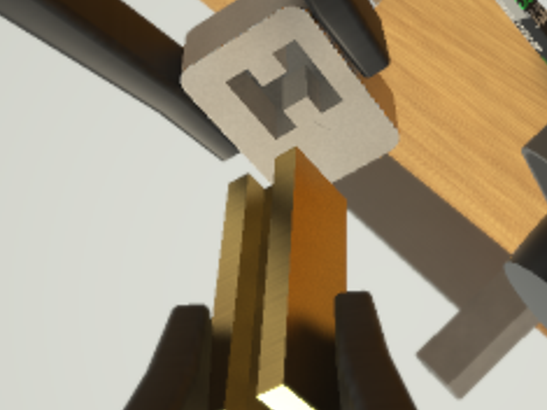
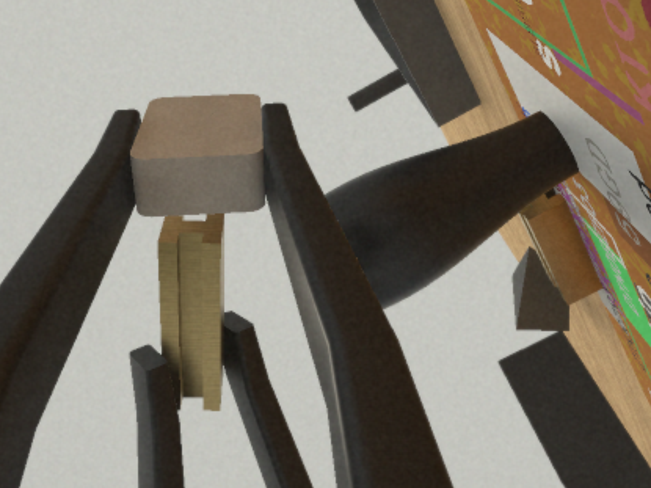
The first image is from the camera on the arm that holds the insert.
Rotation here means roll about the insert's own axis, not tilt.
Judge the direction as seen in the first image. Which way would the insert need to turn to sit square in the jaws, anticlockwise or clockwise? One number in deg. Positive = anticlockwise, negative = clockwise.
-31

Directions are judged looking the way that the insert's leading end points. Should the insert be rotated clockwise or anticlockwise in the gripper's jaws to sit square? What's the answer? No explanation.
clockwise

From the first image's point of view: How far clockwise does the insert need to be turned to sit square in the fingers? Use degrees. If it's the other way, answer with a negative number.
31

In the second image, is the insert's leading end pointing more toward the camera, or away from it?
toward

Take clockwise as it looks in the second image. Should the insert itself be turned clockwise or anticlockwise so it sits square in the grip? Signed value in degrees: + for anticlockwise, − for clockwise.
31
